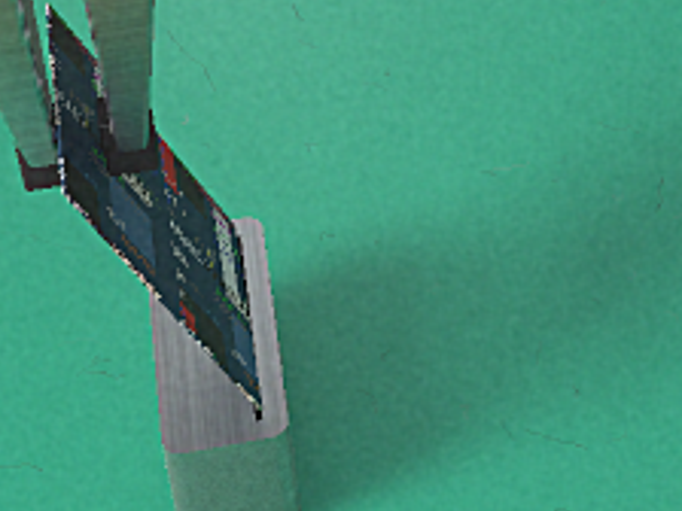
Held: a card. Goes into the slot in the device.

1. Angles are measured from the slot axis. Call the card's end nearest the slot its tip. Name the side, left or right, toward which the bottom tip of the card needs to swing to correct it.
left

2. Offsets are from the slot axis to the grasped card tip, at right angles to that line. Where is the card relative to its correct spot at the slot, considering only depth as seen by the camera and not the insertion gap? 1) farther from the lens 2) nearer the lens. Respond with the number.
2

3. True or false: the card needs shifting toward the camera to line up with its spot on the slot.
False

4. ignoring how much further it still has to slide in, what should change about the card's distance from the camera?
make it farther
